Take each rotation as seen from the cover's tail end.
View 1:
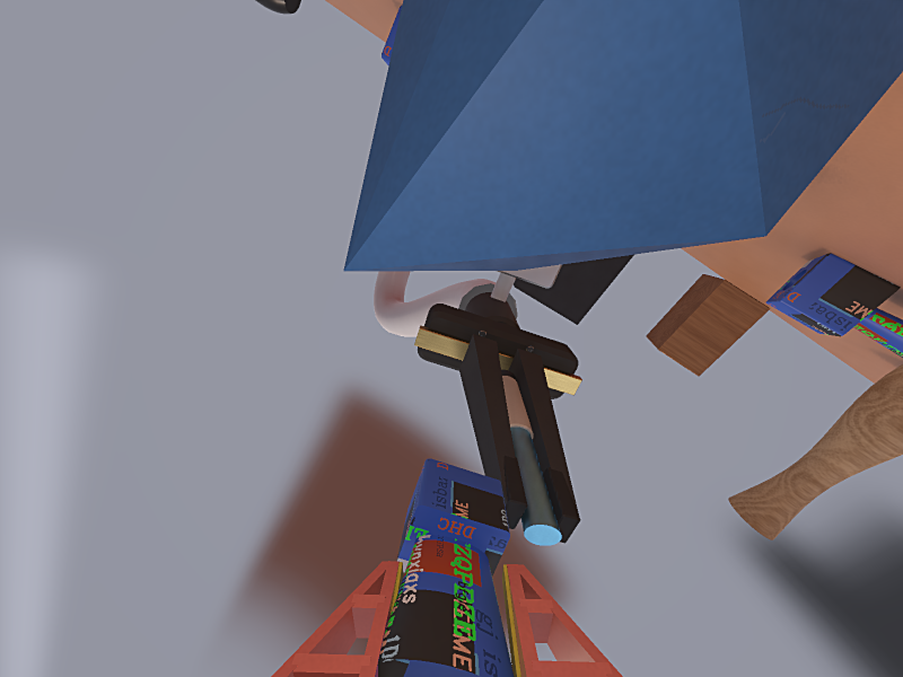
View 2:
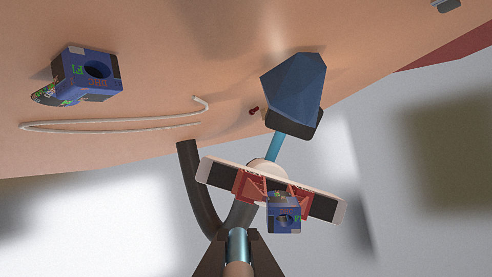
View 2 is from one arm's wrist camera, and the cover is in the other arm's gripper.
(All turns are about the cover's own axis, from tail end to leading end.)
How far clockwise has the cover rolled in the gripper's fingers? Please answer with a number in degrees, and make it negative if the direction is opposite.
18
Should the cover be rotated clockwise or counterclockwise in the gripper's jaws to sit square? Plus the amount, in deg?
counterclockwise, 18 degrees
